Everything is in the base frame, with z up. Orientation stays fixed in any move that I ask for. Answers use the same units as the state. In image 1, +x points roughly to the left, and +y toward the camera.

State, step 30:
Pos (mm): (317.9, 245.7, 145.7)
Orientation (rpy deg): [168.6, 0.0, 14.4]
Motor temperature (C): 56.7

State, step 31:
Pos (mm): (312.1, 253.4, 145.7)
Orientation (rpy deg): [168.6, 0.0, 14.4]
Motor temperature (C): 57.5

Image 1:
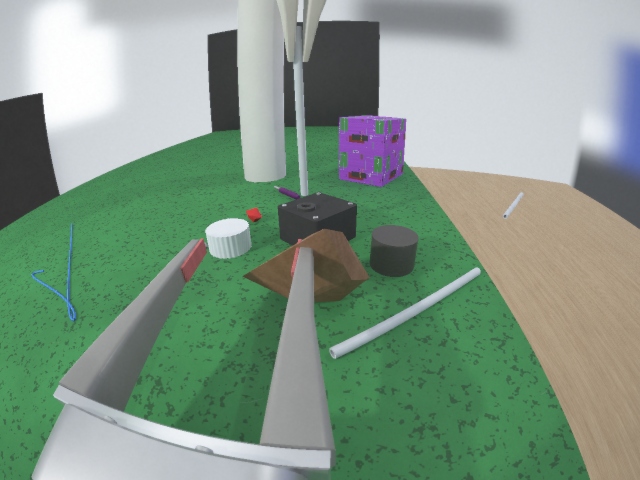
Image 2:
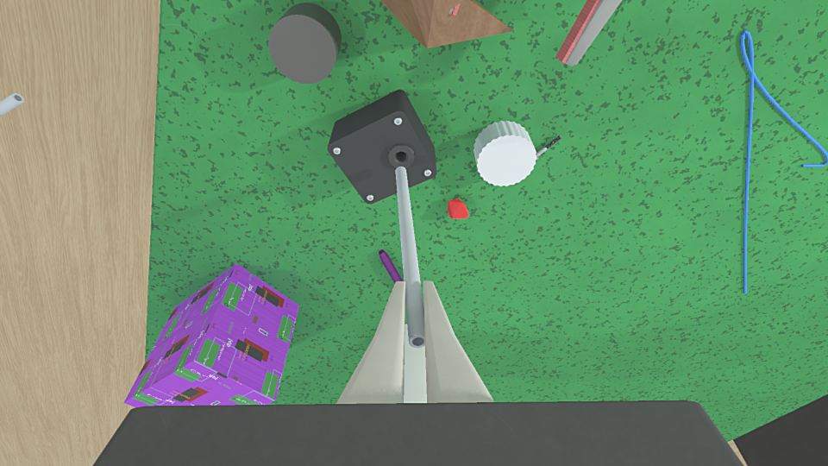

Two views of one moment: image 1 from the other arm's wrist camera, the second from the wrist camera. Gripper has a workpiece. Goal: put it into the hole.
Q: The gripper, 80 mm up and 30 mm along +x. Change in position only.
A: (30.0, 0.0, 80.0)
